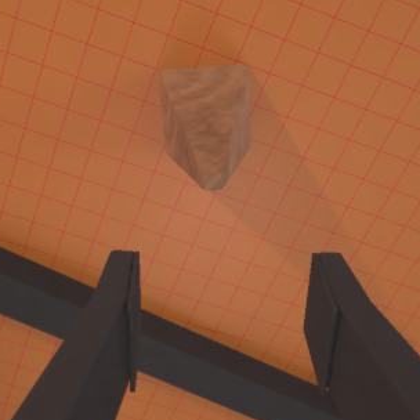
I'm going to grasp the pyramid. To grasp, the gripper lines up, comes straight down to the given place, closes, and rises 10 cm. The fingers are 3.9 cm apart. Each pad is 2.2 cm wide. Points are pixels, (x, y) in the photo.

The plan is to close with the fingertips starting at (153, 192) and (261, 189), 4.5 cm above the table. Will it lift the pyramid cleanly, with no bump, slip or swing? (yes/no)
yes
